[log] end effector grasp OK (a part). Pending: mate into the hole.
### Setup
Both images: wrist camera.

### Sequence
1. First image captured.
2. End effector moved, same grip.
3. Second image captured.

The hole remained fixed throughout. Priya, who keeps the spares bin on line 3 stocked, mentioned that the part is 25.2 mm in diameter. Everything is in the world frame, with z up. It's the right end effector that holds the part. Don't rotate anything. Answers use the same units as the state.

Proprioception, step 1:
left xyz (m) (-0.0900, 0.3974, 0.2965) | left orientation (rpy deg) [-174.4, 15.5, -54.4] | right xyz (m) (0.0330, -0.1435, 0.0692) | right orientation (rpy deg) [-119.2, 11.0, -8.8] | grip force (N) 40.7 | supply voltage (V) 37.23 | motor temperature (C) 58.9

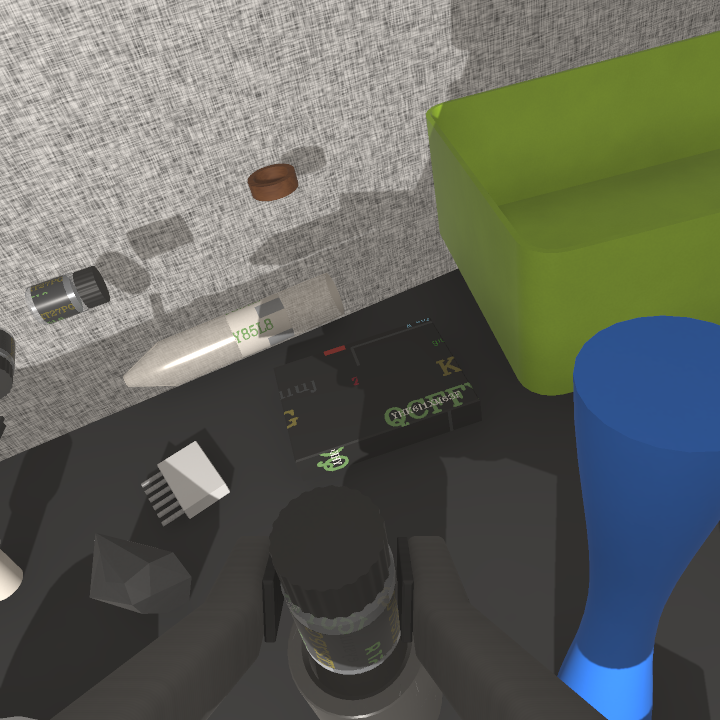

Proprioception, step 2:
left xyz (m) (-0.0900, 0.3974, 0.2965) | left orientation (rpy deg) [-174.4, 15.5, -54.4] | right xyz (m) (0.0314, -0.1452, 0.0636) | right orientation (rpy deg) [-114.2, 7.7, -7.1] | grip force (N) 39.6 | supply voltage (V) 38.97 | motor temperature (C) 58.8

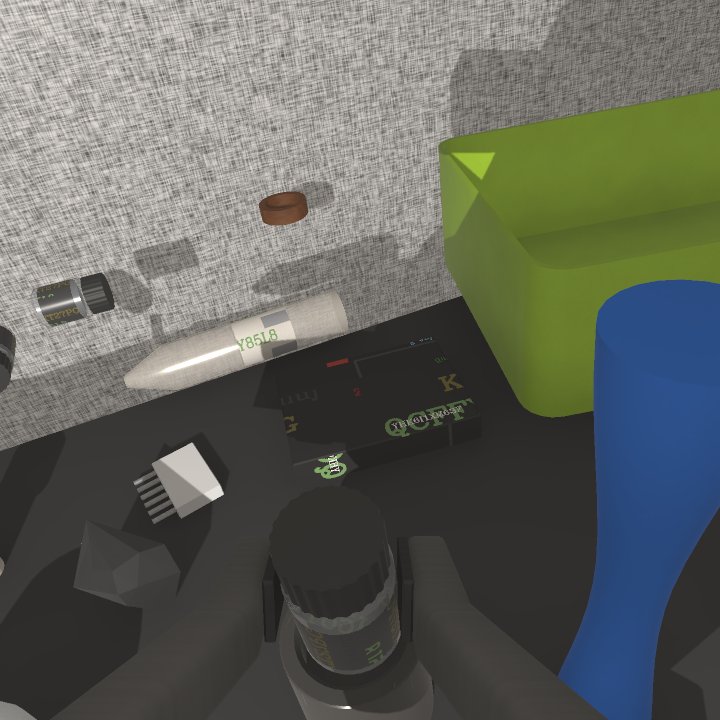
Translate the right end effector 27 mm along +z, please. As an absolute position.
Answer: (0.0314, -0.1452, 0.0906)
